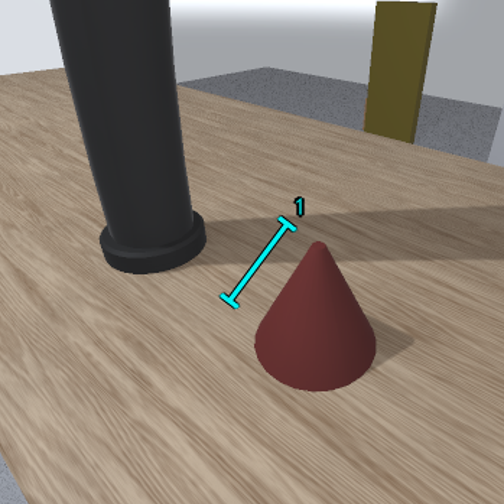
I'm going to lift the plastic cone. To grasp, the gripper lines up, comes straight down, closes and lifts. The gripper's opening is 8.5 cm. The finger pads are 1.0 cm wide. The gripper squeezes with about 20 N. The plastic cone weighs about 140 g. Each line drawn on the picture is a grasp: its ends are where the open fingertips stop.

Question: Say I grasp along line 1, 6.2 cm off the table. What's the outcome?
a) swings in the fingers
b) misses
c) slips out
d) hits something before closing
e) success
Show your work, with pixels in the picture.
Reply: Open fingertips: (229, 300) and (287, 224)
Way in: clear.
Between the pads: nothing. They close 1.9 cm to the side of it.
Answer: b
